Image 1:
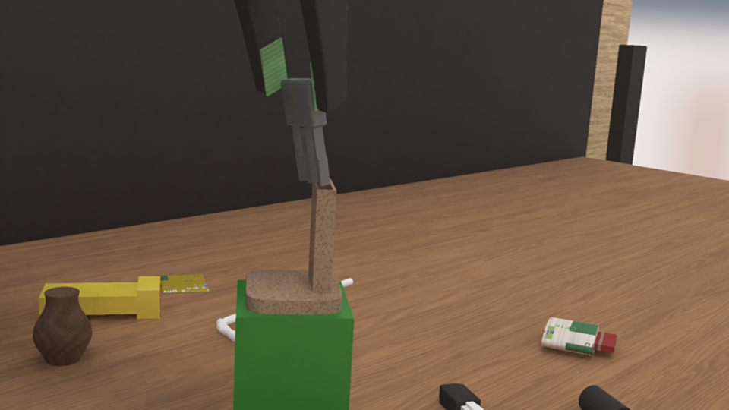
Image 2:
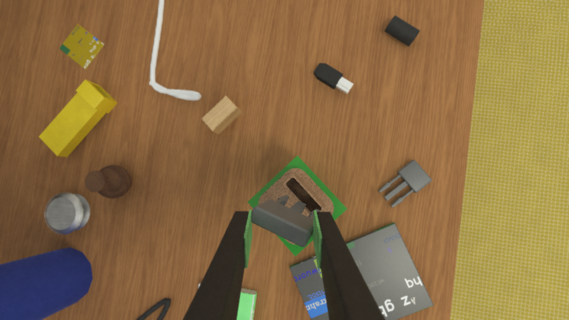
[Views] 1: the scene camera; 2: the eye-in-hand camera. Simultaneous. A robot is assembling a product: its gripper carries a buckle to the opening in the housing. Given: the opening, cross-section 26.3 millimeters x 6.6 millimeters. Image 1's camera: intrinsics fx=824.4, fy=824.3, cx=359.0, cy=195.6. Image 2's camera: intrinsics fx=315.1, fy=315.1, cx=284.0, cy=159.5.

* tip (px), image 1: x=314, y=182
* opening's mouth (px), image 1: x=324, y=184
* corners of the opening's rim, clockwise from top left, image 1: x=315, y=178, x=328, y=179, x=333, y=189, x=319, y=189
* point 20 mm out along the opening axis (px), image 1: x=326, y=143
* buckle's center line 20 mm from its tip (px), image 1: x=308, y=141
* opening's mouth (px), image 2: x=303, y=196
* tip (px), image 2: x=301, y=206
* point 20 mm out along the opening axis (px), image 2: x=301, y=197
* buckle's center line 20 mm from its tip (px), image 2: x=293, y=213
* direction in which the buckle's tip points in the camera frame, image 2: [0.25, -0.05, 0.97]
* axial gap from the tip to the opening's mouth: 1.4 mm
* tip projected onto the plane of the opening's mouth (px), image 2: x=301, y=206
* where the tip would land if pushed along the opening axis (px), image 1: x=314, y=185

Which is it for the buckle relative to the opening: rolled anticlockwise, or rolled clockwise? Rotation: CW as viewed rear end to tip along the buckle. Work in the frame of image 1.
anticlockwise

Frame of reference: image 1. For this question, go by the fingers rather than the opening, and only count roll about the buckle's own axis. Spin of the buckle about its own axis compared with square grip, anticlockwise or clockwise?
clockwise

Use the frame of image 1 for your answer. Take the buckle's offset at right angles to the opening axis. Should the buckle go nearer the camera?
No

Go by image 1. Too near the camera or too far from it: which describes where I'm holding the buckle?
Too near the camera.

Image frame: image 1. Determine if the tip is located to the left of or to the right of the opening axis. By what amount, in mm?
4.7 mm left

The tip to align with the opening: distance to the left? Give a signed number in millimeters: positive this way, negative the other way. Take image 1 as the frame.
-4.7

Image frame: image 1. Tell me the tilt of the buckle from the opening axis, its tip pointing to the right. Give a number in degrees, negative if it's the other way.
+10

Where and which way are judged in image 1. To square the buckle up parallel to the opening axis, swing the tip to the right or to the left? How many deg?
10° left
